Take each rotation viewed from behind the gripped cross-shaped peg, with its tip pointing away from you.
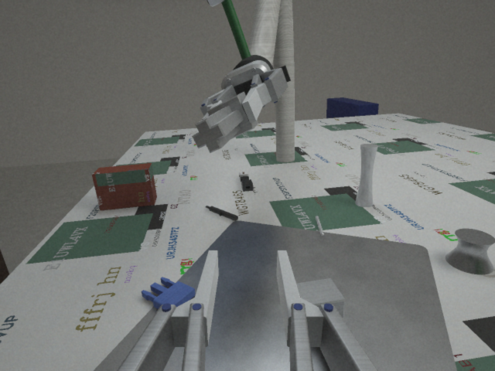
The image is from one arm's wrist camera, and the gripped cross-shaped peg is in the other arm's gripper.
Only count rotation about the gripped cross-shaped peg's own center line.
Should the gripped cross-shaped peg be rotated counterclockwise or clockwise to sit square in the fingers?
counterclockwise
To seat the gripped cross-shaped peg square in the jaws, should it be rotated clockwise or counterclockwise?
counterclockwise
